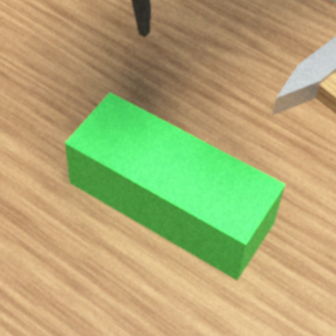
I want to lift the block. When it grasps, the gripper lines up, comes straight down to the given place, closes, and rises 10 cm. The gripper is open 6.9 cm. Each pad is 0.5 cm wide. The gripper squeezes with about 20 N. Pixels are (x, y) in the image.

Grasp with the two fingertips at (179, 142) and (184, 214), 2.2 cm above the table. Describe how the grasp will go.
A finger hits the block on the way in.
